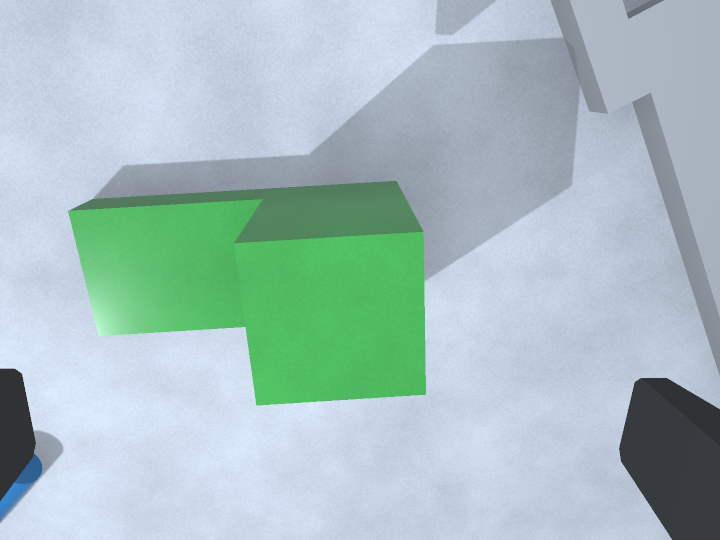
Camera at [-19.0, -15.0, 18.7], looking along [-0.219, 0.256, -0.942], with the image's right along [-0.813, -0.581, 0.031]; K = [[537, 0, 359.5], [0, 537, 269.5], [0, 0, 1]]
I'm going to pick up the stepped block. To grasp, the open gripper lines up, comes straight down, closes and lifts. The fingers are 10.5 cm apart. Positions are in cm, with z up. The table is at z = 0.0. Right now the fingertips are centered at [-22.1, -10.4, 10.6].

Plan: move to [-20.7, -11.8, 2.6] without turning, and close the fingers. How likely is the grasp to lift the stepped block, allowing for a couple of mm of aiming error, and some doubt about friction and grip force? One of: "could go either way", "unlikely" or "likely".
likely
